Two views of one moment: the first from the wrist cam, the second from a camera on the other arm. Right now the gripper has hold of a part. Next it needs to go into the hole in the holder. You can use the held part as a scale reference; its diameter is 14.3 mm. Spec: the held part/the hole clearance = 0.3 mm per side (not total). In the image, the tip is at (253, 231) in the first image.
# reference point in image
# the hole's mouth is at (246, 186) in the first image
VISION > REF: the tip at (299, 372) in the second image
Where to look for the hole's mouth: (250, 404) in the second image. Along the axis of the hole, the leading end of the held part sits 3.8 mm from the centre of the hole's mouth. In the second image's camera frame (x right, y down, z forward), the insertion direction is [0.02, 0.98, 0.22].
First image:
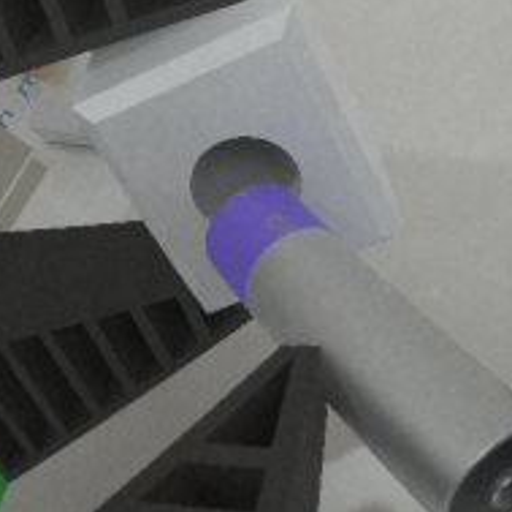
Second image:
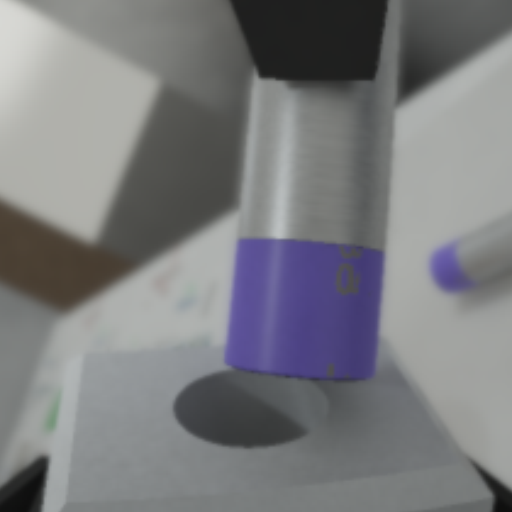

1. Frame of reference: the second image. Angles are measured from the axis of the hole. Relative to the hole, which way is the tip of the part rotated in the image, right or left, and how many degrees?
Left, 6.0 degrees
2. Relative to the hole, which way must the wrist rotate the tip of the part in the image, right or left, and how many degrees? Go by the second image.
Right, 6.0 degrees
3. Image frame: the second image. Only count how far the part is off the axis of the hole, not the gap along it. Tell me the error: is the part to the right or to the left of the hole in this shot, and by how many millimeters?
To the right, 4.6 millimeters
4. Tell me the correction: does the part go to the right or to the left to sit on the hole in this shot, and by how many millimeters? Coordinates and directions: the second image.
To the left, 4.6 millimeters
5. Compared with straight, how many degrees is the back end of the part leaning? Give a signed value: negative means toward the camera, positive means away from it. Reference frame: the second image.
+24.4°
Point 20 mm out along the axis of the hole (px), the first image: (249, 278)
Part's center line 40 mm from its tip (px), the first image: (439, 421)
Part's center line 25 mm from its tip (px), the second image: (322, 113)
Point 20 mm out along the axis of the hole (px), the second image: (246, 207)
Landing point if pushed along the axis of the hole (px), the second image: (298, 406)
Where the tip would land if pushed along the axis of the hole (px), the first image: (252, 214)
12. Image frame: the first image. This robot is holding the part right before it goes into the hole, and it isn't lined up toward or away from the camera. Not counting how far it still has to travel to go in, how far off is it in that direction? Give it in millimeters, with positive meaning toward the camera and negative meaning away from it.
-4.6 mm
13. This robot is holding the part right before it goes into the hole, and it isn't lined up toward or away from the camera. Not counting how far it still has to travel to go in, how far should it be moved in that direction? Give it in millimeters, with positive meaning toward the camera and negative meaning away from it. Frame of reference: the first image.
+4.6 mm
